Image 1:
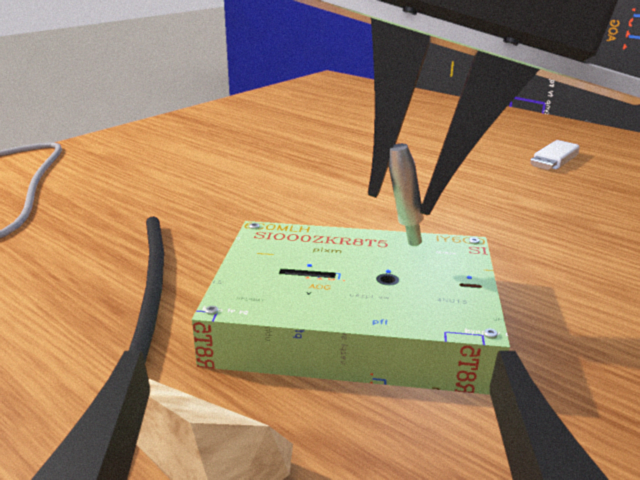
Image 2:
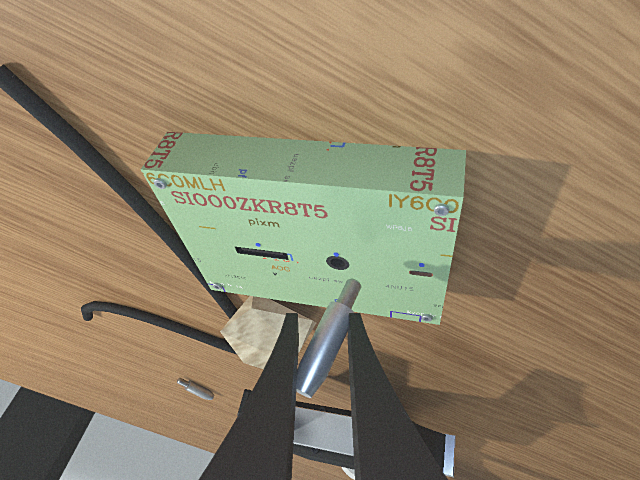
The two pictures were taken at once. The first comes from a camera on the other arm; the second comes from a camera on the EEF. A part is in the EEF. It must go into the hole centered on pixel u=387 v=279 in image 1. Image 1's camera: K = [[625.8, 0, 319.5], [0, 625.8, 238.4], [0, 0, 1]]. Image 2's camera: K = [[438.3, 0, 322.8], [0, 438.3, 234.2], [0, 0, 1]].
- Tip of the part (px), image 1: [415, 243]
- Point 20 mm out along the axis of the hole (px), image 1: [390, 232]
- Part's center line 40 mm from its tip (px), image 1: [398, 148]
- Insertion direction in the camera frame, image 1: [-0.01, 0.88, 0.47]
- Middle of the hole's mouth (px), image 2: [337, 262]
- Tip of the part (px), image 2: [355, 281]
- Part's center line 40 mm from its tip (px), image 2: [302, 391]
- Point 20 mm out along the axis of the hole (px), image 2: [325, 309]
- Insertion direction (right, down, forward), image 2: [0.23, -0.77, 0.59]
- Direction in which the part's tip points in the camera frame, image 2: [0.43, -0.78, 0.46]
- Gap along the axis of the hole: 1.2 cm
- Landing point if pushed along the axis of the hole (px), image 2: [361, 253]
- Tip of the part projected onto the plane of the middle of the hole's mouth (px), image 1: [413, 271]
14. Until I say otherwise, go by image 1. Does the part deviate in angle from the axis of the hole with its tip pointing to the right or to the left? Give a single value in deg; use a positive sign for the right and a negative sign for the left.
13
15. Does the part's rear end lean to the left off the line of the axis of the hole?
Yes
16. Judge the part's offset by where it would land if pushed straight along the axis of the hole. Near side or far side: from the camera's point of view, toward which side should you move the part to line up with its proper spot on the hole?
Near side
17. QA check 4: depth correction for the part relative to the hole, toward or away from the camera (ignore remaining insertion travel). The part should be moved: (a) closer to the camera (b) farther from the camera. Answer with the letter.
a
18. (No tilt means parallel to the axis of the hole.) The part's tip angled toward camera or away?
away
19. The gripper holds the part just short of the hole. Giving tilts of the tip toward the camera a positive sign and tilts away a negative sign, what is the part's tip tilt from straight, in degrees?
-5°
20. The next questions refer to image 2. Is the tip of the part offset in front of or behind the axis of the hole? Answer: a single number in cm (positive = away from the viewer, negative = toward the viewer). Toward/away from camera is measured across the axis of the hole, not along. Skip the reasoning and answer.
-1.0
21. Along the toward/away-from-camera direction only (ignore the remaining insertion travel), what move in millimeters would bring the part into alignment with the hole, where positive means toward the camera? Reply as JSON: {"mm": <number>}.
{"mm": -10}
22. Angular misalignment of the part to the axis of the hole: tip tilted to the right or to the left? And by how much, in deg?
Right, 11°
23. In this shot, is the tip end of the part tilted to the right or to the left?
It's tilted to the right.
